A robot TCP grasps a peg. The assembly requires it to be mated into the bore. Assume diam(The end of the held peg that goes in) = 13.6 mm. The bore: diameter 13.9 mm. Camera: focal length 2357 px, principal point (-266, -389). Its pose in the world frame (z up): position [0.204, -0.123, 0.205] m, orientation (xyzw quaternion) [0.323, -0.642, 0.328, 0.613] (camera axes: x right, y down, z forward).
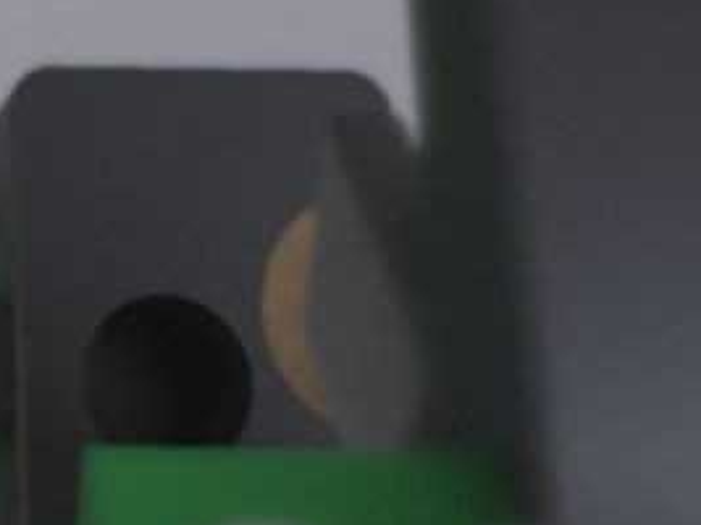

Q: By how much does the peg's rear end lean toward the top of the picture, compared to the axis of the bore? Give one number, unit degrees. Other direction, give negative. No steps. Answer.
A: 0
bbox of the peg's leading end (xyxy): [263, 188, 509, 441]
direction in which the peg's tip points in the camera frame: [0.00, 0.34, 0.94]
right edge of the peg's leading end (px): (508, 312)
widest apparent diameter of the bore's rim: 182 px
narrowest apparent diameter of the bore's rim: 167 px
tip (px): (385, 312)
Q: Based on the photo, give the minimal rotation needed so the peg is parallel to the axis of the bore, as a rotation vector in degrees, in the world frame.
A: [0, 0, 0]
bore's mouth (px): (167, 382)
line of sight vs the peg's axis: 15°
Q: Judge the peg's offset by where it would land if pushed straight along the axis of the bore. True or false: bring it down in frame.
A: True
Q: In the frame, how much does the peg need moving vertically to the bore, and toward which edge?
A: 1.3 mm, toward the bottom edge
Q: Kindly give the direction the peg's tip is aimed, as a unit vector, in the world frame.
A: [-0.82, -0.57, -0.04]
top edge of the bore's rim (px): (162, 293)
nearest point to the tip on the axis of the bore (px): (369, 338)
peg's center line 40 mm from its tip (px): (647, 246)
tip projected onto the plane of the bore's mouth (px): (179, 365)
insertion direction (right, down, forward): [0.00, 0.34, 0.94]
